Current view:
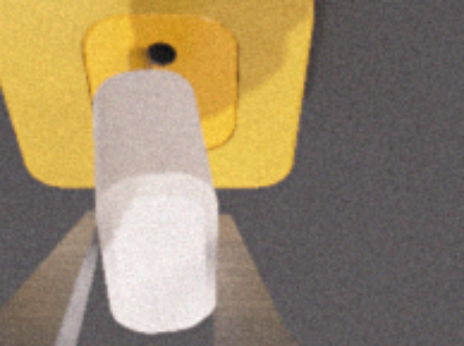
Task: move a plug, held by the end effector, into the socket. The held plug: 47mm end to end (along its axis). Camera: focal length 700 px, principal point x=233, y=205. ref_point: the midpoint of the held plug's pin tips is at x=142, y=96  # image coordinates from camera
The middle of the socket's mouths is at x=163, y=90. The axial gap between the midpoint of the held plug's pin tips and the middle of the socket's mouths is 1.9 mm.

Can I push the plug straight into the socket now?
Not yet. Tilt the plug's rear end 6 deg left and 10 deg away from the camera, pivoting on its tip. Move the plug 4.2 mm right. Then guide it straight in.

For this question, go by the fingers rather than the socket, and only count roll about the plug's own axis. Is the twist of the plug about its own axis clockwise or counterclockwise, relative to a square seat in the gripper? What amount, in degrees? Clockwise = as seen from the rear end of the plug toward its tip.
Counterclockwise, 1 deg

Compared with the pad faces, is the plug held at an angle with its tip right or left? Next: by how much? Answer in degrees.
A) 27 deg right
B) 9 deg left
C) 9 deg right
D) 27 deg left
B

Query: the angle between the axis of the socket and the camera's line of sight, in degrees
43 deg

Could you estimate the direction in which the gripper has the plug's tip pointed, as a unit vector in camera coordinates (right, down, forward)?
[-0.16, -0.68, 0.72]

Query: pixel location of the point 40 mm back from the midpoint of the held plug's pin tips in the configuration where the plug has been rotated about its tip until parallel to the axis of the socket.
x=129, y=262

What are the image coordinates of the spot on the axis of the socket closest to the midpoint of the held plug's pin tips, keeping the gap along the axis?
x=163, y=97

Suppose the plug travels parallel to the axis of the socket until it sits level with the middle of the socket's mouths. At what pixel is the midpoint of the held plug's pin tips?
x=142, y=89
